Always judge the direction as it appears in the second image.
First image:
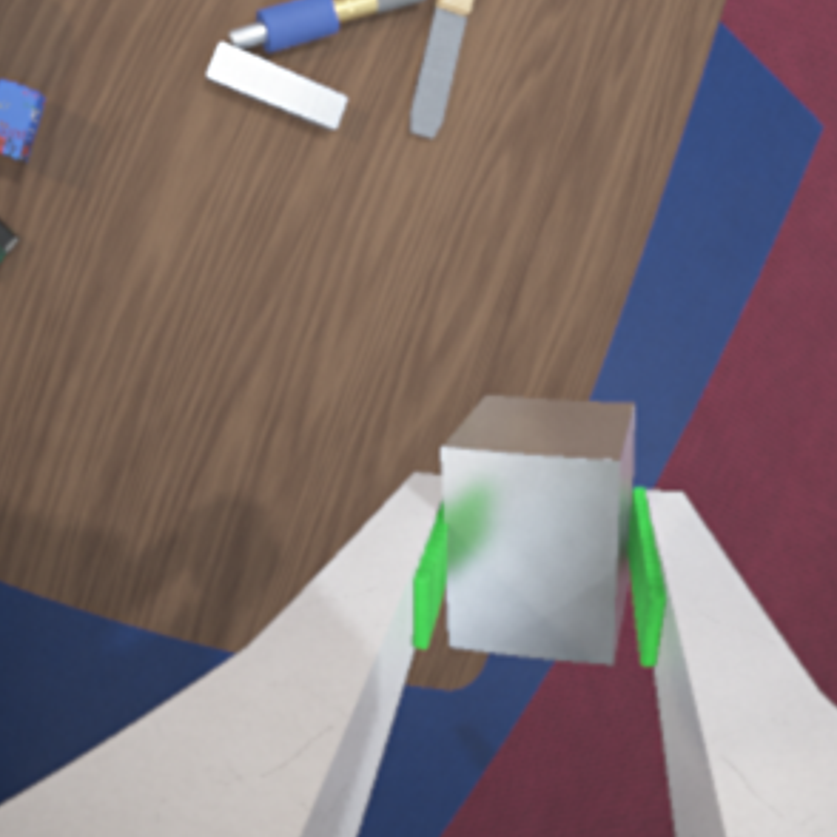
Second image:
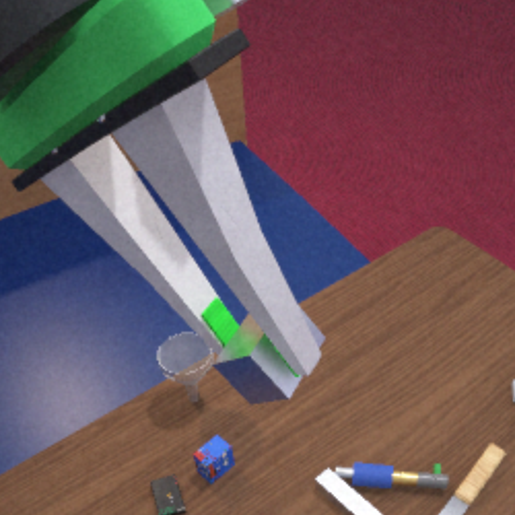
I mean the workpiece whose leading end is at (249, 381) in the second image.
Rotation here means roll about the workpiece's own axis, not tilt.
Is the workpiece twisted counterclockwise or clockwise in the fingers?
counterclockwise

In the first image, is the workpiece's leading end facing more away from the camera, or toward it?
away

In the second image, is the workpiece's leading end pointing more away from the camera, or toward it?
toward
